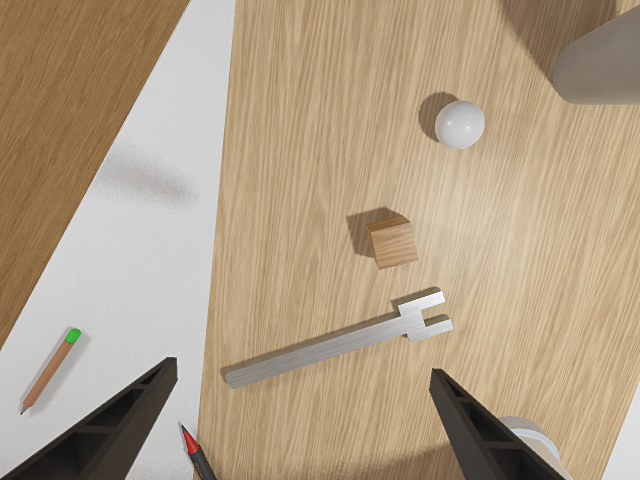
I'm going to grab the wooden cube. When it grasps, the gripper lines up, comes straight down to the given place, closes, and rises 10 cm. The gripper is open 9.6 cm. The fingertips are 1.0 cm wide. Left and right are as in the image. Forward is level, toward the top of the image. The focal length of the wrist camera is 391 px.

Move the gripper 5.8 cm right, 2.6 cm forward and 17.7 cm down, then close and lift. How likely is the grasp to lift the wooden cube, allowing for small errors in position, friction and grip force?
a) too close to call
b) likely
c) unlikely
c

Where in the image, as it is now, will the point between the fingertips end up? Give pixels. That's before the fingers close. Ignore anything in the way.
[382, 219]

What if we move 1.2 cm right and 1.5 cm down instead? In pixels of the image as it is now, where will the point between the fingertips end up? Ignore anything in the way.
[333, 353]

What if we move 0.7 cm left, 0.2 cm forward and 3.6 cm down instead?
[291, 326]

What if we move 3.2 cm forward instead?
[303, 295]

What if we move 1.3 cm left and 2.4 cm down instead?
[276, 343]

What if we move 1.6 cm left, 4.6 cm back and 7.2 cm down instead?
[282, 373]

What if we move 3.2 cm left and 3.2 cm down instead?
[236, 334]

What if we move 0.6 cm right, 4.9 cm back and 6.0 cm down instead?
[320, 390]

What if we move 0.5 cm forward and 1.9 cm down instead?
[305, 337]
